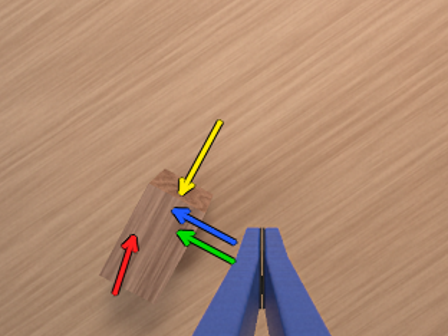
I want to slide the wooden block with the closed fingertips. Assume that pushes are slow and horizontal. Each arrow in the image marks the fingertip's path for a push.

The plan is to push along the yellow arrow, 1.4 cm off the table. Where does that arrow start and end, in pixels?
From (219, 122) to (181, 192)

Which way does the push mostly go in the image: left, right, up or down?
down

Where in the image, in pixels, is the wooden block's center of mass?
(160, 231)

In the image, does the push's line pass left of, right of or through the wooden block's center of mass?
Through it

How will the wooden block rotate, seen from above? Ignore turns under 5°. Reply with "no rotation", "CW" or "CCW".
no rotation
